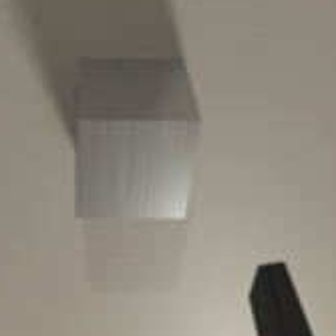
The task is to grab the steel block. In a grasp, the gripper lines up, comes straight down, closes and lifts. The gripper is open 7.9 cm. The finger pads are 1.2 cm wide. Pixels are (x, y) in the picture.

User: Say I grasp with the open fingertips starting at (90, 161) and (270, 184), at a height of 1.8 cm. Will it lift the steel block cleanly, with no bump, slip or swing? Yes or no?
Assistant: No
